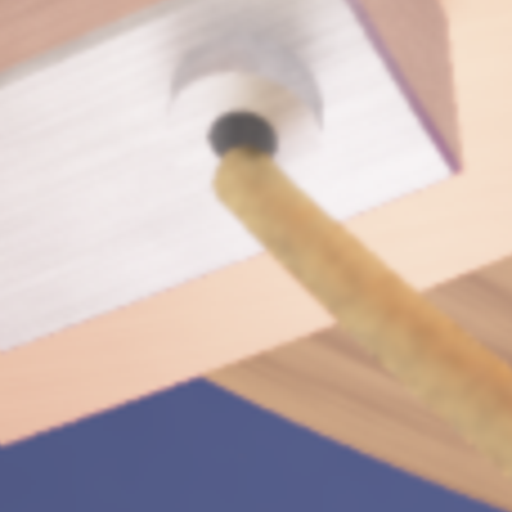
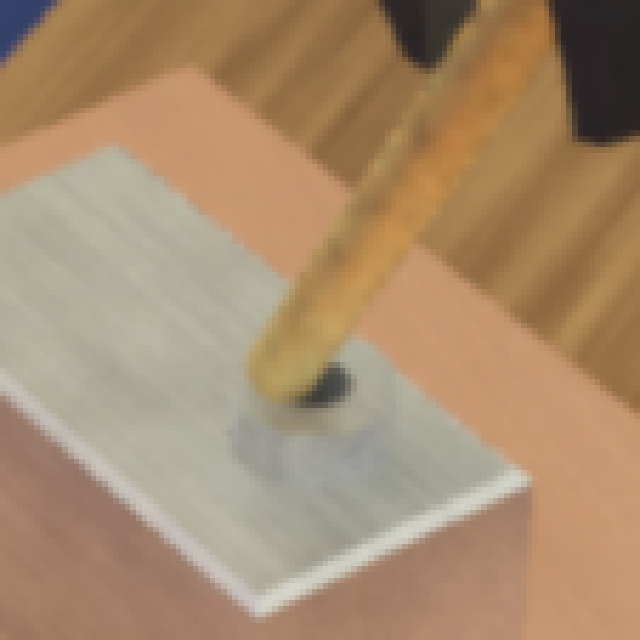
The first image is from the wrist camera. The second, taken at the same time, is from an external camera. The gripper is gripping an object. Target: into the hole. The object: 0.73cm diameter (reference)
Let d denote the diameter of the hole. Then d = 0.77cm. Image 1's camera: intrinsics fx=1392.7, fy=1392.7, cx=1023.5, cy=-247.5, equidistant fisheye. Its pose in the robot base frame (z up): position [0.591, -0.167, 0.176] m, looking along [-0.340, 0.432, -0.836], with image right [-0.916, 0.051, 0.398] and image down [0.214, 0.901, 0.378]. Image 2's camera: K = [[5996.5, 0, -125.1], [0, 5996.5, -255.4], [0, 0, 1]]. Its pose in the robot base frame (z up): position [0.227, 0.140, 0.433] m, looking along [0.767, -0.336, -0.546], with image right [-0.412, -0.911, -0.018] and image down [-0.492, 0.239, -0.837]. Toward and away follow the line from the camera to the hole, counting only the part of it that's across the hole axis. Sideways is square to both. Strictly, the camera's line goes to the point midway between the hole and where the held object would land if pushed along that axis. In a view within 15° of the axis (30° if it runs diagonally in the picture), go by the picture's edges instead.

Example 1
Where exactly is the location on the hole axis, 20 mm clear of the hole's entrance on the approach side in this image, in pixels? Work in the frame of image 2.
[319, 220]
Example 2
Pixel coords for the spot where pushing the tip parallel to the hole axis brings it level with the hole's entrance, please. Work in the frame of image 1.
[243, 165]
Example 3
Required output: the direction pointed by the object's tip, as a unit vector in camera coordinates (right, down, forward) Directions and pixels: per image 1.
[-0.83, -0.23, 0.52]
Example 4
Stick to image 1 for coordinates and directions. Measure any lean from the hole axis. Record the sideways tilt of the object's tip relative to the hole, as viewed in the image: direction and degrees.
Left, 29°
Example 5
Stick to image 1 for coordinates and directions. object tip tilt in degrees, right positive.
-29
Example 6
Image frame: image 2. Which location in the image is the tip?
[281, 368]
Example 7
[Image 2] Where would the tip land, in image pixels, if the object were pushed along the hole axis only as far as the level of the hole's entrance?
[281, 384]
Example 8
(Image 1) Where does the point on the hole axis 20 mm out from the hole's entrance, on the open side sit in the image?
[233, 273]
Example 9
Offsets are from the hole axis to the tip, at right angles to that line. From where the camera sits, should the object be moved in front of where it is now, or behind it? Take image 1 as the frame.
in front
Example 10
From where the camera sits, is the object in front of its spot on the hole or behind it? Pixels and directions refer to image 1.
behind
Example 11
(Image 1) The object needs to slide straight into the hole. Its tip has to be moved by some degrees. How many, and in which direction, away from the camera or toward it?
13 degrees, toward the camera.
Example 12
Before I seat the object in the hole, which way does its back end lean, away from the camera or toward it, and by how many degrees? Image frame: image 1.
Toward the camera, by 13 degrees.
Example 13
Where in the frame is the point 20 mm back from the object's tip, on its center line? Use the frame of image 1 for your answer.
[340, 273]
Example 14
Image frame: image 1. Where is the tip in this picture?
[242, 177]
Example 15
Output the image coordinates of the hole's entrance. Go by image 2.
[314, 382]
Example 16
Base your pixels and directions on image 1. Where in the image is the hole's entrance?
[243, 140]
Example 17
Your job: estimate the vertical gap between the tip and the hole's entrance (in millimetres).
2
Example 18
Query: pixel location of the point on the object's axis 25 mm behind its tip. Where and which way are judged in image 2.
[345, 275]
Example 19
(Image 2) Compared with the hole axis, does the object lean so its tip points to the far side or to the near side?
far side
